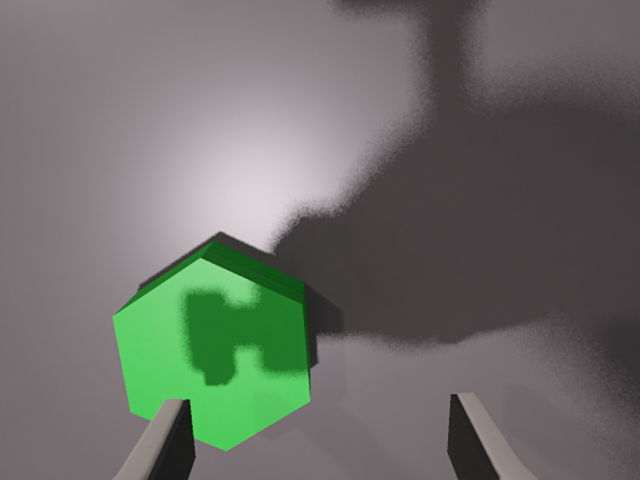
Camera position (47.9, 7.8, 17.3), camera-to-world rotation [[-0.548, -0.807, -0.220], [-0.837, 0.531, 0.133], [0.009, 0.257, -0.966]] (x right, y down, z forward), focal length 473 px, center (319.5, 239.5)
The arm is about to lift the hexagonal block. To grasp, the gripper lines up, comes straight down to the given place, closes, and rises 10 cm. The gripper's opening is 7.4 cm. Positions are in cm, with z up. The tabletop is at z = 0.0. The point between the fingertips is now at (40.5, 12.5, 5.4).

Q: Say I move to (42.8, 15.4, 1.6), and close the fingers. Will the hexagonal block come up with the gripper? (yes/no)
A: yes

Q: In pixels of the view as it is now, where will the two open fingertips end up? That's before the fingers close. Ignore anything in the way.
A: (116, 356) and (319, 352)

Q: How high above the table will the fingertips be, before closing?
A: 1.6 cm

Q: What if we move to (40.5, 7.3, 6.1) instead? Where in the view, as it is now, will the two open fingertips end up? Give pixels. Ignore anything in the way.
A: (346, 350) and (629, 345)

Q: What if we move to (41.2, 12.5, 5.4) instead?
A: (178, 410) and (436, 404)

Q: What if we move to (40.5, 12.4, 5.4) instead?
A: (195, 427) and (450, 421)
